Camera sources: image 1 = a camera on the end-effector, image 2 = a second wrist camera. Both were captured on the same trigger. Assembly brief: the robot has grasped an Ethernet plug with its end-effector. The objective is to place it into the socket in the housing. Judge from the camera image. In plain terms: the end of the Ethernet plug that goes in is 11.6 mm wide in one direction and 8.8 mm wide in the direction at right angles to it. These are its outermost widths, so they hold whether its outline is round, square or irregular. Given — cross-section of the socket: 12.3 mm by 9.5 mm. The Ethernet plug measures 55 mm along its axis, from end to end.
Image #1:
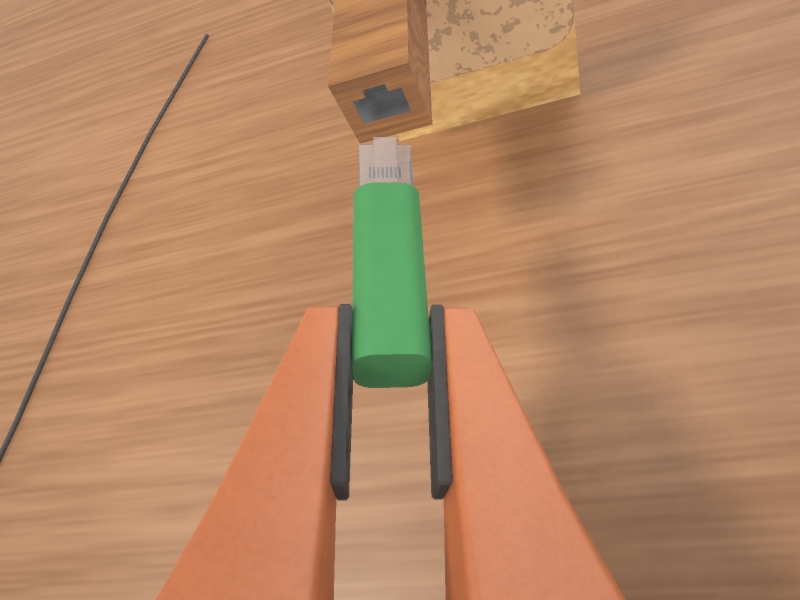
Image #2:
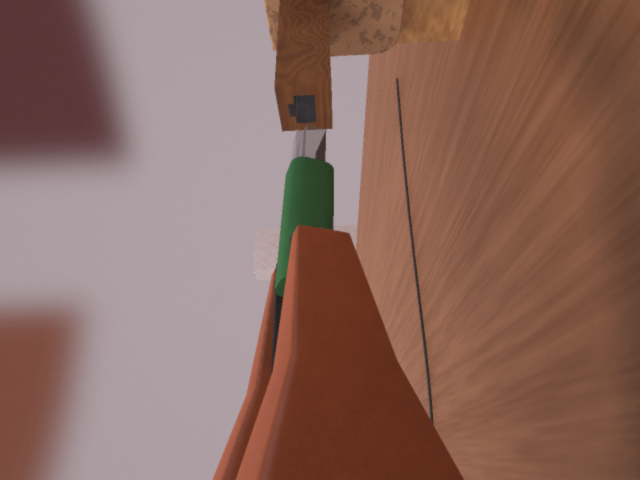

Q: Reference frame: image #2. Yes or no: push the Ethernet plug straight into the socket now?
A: No. Tilt the Ethernet plug's tail end 3° right and 2° away from the camera, pivoting on its leading end. Twist it 21° counterclockwise, as seen from its tail end. Shift the Ethernet plug 0.20 cm left. Then guide it straight in.
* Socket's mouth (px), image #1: [382, 106]
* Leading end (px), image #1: [384, 155]
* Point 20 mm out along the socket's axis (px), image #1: [381, 169]
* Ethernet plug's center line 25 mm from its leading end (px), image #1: [387, 240]
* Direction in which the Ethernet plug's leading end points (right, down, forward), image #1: [-0.05, -0.84, 0.54]
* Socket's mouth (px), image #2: [305, 109]
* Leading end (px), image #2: [311, 138]
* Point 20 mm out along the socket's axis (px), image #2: [305, 152]
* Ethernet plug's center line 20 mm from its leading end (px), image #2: [308, 185]
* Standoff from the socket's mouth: 1.39 cm
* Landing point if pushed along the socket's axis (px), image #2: [311, 109]
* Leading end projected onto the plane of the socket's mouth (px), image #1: [385, 112]
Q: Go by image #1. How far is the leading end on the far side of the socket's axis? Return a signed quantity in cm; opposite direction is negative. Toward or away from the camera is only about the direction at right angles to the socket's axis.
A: 0.19
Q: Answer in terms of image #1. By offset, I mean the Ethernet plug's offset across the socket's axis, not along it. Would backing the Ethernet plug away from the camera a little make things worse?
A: Yes
